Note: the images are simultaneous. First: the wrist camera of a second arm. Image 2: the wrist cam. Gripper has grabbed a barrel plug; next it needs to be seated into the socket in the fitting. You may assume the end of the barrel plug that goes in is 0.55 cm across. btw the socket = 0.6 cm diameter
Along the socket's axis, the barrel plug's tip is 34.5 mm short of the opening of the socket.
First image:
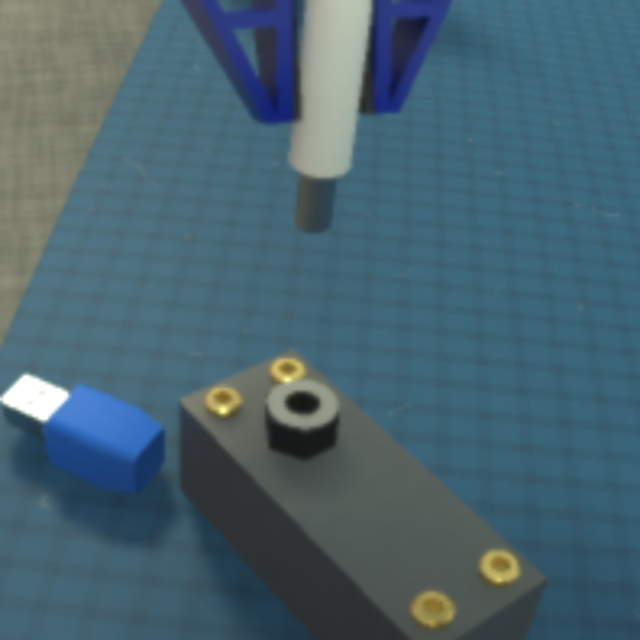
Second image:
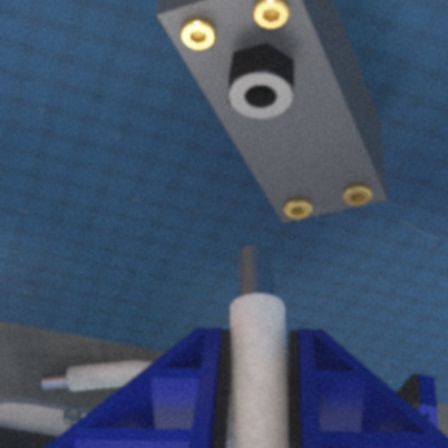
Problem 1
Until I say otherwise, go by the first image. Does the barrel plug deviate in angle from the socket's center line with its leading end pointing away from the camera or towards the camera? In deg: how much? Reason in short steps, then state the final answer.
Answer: Leading end at [312, 226]
30 mm back along its center line: [334, 39]
If it were straight, that would be at [326, 39]
The difference has a component of 1.0 px away from the camera
At about 3.13 px/mm, that's 1.0 / 3.13 = 0.3 mm
Its tail end leans asin(0.3 / 30) = 1° that way, so its leading end points towards the camera
Answer: Towards, 1°
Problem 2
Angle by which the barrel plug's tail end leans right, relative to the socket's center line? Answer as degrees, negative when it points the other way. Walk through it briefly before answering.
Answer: Leading end at [312, 226]
30 mm back along its center line: [334, 39]
If it were straight, that would be at [326, 39]
The difference has a component of 7.7 px right
At about 7.62 px/mm, that's 7.7 / 7.62 = 1.0 mm
Its tail end leans asin(1.0 / 30) = 2° that way, so its leading end points left
Answer: 2
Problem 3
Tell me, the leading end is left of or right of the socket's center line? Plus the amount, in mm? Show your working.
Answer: Leading end at [312, 226], socket at [302, 403]
Gap along the axis ≈ 34.5 mm
Pushed straight in, it lands at [298, 401]
Its miss has a component of 4.5 px left
Scale that way ≈ 6.1 px/mm
Offset = 4.5 / 6.1 = 0.7 mm
Answer: Left, 0.7 mm
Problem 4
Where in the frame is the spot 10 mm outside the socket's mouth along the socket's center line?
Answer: [306, 356]
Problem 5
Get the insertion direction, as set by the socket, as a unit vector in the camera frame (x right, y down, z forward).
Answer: [-0.06, 0.75, 0.66]
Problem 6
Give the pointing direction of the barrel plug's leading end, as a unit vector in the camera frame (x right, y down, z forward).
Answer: [-0.09, 0.75, 0.65]
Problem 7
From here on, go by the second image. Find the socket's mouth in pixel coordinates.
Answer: [260, 96]
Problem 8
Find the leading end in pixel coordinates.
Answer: [255, 250]
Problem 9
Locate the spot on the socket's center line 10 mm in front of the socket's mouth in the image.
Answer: [260, 138]
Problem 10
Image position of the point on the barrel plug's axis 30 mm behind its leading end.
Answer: [260, 419]
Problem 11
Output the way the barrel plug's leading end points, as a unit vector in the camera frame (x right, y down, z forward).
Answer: [-0.03, -0.86, 0.52]
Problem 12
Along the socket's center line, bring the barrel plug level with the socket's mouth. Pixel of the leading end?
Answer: [257, 94]
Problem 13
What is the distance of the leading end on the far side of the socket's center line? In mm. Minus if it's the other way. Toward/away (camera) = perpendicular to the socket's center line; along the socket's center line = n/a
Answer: -0.6
